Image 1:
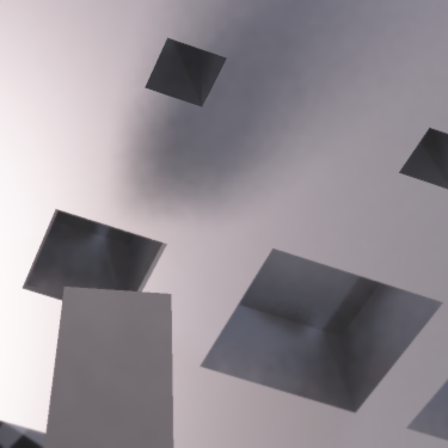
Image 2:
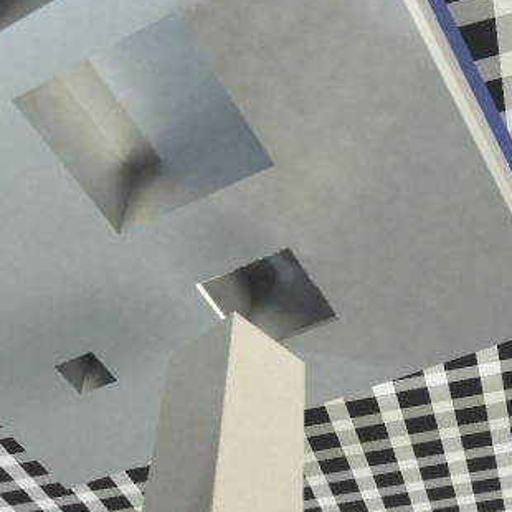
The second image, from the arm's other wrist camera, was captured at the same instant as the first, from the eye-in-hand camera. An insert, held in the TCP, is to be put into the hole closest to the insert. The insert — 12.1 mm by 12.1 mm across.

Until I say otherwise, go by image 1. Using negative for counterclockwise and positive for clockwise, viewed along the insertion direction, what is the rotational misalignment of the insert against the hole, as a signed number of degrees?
-17°

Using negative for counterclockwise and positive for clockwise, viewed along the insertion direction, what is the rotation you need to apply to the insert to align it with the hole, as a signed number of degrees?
+17°

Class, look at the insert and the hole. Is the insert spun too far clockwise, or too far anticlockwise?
anticlockwise

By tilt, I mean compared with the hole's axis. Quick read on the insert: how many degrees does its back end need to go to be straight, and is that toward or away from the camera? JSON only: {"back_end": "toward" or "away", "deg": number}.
{"back_end": "away", "deg": 2}

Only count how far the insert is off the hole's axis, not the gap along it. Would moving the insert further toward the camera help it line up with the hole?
No

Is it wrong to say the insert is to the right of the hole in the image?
No

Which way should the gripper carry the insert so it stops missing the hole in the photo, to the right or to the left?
It should carry it to the left.
